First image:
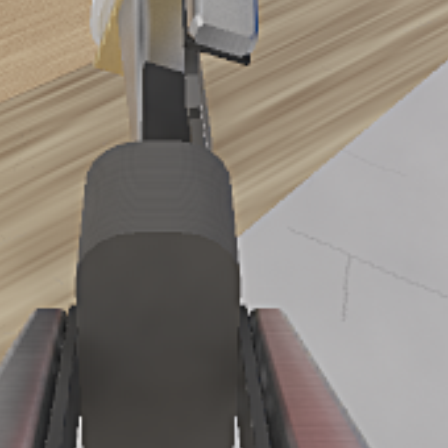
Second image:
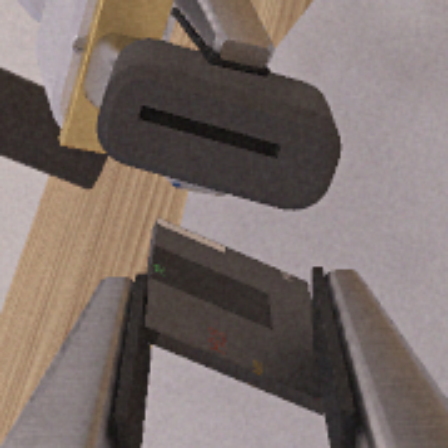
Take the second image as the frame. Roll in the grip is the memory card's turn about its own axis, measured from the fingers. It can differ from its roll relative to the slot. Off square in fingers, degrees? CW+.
+27°

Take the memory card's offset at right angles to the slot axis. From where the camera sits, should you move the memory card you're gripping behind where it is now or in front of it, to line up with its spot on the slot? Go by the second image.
In front

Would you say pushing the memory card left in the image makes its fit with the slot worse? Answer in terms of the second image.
No

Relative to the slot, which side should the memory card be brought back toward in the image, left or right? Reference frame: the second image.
Left

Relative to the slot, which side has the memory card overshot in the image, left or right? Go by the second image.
Right

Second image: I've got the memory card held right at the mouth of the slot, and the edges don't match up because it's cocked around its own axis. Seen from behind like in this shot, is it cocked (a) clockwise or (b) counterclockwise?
a

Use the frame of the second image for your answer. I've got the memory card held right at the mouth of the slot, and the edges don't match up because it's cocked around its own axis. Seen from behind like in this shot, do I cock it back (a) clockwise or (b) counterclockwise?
b
